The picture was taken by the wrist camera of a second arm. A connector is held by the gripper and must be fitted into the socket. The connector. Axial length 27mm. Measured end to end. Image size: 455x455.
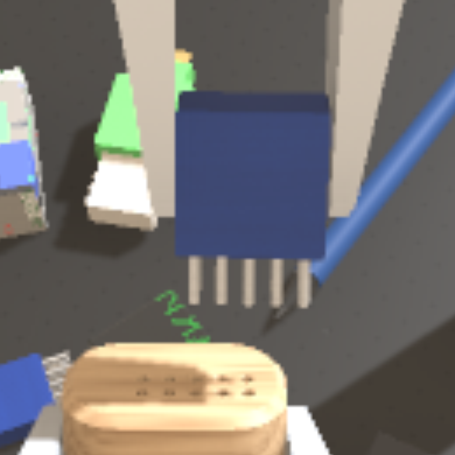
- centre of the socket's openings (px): (195, 385)
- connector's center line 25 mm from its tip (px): (252, 114)
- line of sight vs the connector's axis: 62°
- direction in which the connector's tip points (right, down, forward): [0.01, 0.93, 0.38]
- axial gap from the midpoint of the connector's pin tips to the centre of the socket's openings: 14 mm

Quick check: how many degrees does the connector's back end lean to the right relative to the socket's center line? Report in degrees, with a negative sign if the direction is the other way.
0

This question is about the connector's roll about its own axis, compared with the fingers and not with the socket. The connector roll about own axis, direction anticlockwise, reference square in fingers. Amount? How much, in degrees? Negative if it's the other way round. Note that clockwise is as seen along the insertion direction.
-4

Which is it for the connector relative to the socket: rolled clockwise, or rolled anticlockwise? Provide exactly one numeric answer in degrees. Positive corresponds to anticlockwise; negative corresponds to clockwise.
-4

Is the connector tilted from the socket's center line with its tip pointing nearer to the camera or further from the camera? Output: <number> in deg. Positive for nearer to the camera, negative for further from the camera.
0

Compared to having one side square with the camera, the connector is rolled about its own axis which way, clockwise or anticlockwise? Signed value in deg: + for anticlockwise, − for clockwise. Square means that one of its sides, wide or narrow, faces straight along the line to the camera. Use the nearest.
0

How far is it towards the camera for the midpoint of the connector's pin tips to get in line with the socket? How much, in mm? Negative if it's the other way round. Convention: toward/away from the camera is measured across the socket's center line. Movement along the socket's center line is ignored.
0
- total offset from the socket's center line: 7 mm
